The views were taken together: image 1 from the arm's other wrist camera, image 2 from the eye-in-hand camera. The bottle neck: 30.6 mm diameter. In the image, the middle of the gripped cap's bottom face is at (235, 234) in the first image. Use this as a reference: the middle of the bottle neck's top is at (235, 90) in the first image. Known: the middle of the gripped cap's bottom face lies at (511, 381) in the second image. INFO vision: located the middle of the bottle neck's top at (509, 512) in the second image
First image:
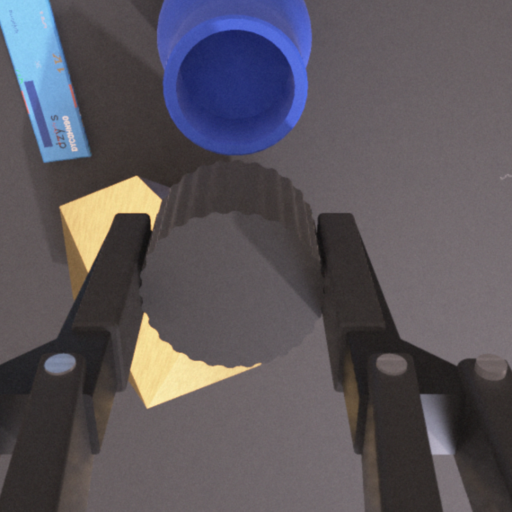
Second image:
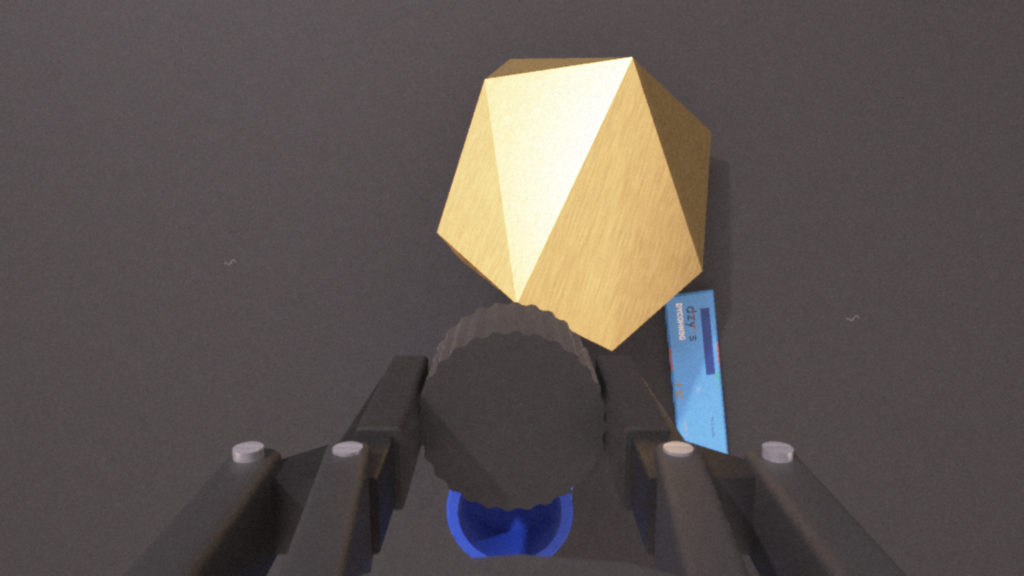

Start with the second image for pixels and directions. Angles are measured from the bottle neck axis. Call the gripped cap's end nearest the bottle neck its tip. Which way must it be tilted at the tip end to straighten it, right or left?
right

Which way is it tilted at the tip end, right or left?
left

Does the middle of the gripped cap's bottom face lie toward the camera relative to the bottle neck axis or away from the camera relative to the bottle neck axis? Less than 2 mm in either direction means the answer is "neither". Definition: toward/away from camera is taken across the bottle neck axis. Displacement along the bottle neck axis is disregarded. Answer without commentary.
toward

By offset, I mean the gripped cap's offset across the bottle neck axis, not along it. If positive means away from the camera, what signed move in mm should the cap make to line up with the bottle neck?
+33.4 mm

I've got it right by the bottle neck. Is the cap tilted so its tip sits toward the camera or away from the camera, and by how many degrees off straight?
Tip toward the camera, 2.3°

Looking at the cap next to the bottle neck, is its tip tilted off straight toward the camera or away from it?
Its tip is tilted off toward the camera.
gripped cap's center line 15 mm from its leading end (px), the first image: (233, 268)
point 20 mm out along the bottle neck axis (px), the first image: (236, 125)
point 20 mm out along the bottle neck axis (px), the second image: (507, 554)
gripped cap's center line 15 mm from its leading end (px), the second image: (511, 404)
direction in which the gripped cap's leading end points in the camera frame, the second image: [0.00, -0.20, 0.98]
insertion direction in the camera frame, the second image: [0.03, -0.15, 0.99]
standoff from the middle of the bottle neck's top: 3.3 mm
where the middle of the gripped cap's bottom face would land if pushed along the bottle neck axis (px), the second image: (511, 377)
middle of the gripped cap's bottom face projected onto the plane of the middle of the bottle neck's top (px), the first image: (235, 227)
